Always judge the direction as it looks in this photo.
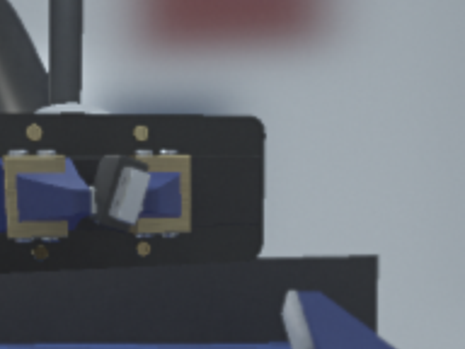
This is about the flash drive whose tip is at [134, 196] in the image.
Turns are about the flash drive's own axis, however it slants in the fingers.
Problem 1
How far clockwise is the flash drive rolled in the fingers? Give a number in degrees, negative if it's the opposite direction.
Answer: 20

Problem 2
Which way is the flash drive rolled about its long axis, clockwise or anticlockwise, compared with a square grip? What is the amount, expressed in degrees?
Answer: Clockwise, 20°
